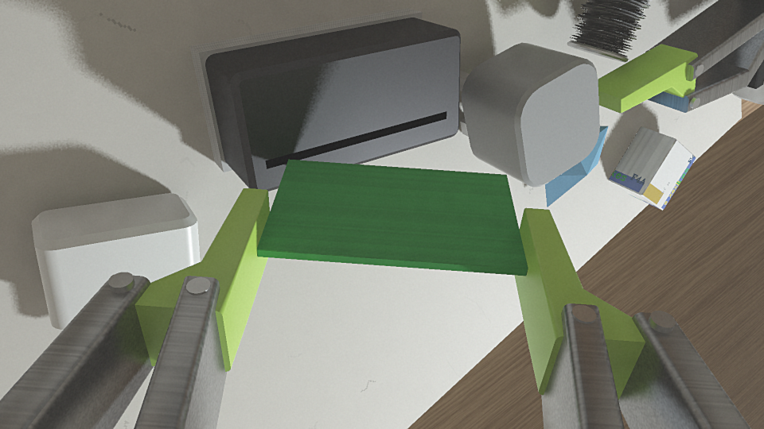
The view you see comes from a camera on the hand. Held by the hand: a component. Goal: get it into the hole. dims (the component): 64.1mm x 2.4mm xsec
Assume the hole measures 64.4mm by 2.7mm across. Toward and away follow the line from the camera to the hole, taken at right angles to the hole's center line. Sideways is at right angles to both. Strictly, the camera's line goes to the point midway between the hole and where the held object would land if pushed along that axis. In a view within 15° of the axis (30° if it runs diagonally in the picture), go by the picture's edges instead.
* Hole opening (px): [363, 138]
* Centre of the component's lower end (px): [397, 170]
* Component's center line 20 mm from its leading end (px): [394, 209]
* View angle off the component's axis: 32°
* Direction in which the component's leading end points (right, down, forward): [0.05, -0.59, 0.81]
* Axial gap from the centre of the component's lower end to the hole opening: 17.7 mm
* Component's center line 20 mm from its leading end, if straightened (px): [436, 196]
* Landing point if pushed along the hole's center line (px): [367, 150]
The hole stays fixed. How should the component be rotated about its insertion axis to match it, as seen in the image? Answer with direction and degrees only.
counterclockwise 4 degrees
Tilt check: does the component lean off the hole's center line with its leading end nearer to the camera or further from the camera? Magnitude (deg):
Further, 23°
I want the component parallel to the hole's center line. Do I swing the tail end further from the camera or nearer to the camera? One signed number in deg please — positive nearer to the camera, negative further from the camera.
-23
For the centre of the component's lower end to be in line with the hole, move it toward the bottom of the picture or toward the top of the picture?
Up
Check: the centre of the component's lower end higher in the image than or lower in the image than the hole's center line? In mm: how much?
Lower, 2.4 mm
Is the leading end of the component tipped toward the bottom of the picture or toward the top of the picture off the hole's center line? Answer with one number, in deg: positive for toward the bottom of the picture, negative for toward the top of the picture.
-27
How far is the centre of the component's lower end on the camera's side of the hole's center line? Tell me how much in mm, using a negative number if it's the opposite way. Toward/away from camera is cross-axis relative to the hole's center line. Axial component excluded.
-4.0
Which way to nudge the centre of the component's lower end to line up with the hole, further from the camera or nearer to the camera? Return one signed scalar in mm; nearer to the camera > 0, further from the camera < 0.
+4.0
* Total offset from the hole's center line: 4.7 mm
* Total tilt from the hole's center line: 34°
